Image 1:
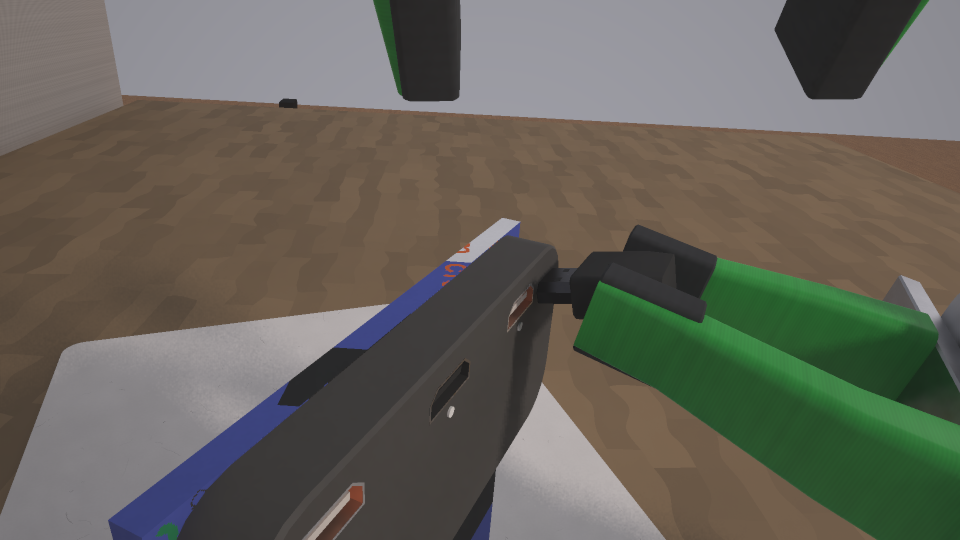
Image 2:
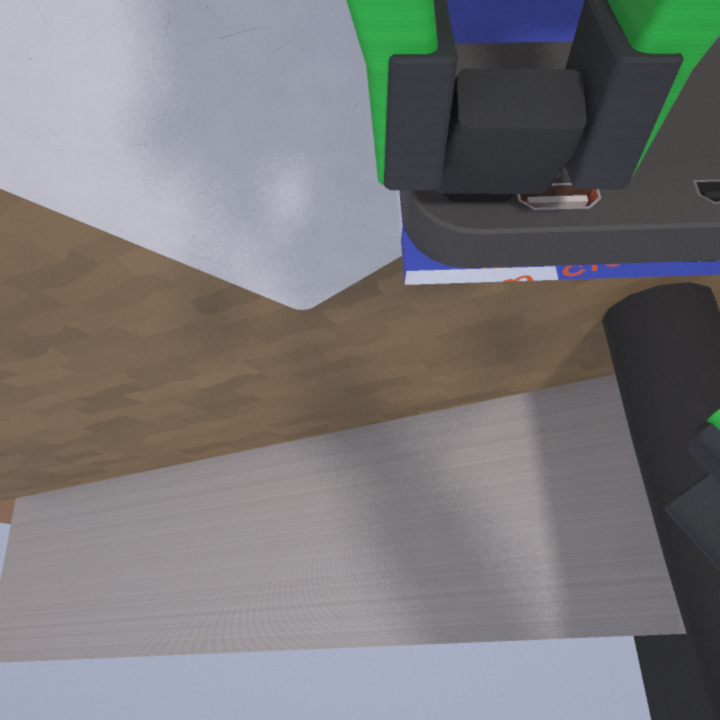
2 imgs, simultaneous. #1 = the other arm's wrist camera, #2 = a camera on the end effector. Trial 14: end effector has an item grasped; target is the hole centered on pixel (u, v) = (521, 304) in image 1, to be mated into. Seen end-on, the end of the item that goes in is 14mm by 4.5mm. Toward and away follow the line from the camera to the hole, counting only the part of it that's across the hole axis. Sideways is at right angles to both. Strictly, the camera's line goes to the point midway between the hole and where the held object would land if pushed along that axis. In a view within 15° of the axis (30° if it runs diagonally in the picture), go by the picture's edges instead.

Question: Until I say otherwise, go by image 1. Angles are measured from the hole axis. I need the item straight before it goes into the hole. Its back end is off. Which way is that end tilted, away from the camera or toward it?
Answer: Toward the camera.
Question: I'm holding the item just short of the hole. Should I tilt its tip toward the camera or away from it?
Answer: Toward the camera.
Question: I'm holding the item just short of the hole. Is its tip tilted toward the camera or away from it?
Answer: Away from the camera.
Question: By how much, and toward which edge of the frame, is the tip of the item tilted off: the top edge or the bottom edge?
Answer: 13° toward the bottom edge
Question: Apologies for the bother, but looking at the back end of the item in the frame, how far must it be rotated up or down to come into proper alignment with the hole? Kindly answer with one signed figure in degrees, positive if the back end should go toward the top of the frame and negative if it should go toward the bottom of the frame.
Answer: -13°
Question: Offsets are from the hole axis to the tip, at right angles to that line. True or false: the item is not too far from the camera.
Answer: False
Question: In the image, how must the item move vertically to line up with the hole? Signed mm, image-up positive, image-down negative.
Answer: -6.1 mm
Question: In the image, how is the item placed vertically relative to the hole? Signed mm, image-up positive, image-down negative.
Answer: +6.1 mm
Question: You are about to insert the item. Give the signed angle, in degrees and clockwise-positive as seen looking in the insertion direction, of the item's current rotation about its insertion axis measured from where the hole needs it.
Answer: +2°
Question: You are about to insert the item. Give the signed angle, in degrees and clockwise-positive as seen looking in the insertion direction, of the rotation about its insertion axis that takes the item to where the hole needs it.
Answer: -2°
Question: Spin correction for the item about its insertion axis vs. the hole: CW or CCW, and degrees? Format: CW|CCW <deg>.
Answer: CCW 2
